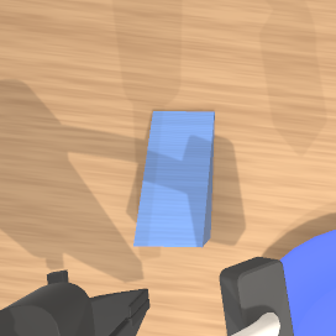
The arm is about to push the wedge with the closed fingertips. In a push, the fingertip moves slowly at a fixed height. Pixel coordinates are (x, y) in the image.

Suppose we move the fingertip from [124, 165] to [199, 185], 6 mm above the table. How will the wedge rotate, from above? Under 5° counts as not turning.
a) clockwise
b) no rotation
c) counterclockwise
a
